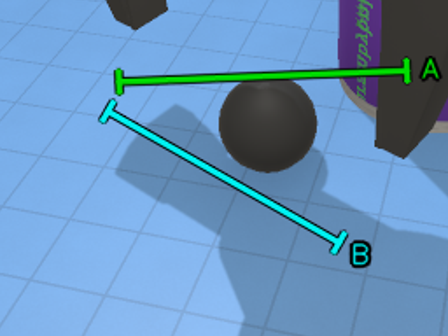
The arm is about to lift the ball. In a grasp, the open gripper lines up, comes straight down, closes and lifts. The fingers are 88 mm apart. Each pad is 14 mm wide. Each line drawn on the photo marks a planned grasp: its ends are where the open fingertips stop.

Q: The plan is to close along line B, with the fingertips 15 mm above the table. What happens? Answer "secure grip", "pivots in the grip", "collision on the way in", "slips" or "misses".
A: misses
